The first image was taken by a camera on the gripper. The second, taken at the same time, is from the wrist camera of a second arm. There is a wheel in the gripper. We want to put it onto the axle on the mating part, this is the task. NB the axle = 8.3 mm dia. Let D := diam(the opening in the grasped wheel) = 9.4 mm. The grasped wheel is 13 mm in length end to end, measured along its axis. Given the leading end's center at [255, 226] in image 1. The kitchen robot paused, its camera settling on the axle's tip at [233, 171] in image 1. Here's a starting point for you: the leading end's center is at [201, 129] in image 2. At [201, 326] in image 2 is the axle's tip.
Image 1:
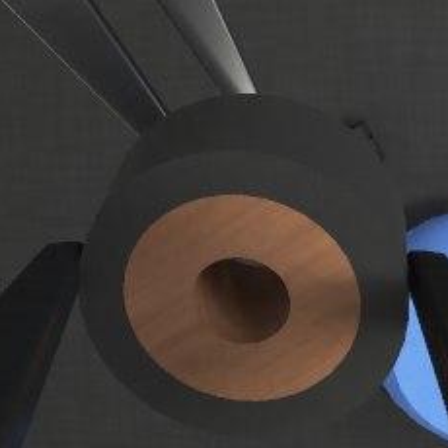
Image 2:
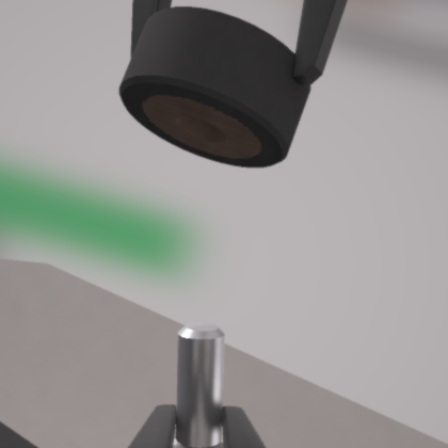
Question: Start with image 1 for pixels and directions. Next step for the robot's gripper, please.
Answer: Swing the wheel's tail end 7 degrees right and 23 degrees toward the top of the picture, pivoting on its leading end. Move the wheel 3 mm left and 2 mm toward the top of the picture. Then slide it straight on.
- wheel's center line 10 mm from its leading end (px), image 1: [244, 282]
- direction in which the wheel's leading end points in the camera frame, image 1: [0.12, -0.29, 0.95]
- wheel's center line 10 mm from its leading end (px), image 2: [220, 79]
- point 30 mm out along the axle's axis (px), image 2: [206, 154]
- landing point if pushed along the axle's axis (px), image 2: [196, 322]
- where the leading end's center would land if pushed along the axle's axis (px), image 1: [254, 188]
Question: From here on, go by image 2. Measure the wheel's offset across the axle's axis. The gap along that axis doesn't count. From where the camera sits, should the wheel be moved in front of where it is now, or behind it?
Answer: in front
